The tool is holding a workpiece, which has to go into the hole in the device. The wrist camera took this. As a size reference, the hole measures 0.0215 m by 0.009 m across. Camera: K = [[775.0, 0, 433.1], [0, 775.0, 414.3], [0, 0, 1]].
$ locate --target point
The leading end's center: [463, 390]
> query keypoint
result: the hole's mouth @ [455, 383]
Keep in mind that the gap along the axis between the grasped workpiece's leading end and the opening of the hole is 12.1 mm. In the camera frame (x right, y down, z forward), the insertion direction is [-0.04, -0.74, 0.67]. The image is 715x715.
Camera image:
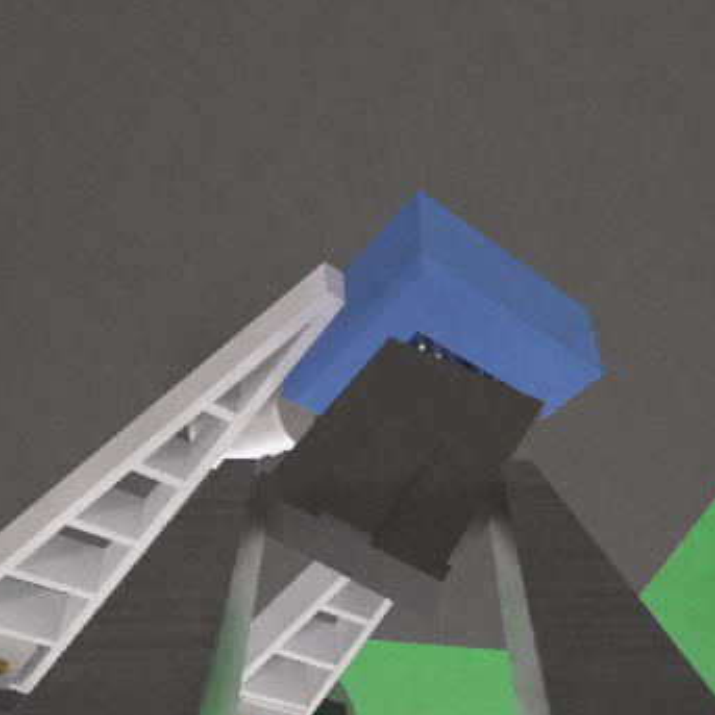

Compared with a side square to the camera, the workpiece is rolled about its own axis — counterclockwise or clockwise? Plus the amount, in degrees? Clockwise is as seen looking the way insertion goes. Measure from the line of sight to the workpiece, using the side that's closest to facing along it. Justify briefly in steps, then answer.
Across its leading end, its midline runs from [390, 359] to [540, 423]
Square to the camera, that would run from [394, 341] to [531, 439]
So it's rolled about 19° counterclockwise
So: Counterclockwise, 19 degrees
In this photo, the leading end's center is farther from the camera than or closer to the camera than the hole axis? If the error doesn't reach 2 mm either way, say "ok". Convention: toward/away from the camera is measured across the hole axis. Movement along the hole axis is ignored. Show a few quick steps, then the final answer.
Leading end at [463, 390], hole at [455, 383]
Gap along the axis ≈ 12.1 mm
Pushed straight in, it lands at [456, 326]
Its miss has a component of 57.1 px closer to the camera
Scale that way ≈ 5.18 px/mm
Offset = 57.1 / 5.18 = 11.0 mm
So: Closer
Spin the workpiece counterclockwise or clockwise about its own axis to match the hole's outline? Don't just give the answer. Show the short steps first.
Across its leading end, its midline runs from [390, 359] to [540, 423]
Matched to the hole, that would run from [405, 329] to [517, 449]
So it's rolled about 36° counterclockwise
So: Clockwise
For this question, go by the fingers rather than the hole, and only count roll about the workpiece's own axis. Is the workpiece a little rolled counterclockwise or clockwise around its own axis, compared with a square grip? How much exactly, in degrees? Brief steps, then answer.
Across its leading end, its midline runs from [390, 359] to [540, 423]
Square in the fingers, that would run from [390, 359] to [540, 423]
So it's rolled about 0°
So: 0 degrees
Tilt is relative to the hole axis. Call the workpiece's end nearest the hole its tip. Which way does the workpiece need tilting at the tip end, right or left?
Left
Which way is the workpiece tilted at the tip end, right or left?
Right
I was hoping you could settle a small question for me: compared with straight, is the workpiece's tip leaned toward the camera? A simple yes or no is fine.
No
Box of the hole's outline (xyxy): [377, 331, 529, 429]
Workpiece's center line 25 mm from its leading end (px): [355, 539]
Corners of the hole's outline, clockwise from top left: [377, 369], [417, 331], [529, 397], [488, 429]
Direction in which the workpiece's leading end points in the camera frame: [0.48, -0.64, 0.60]
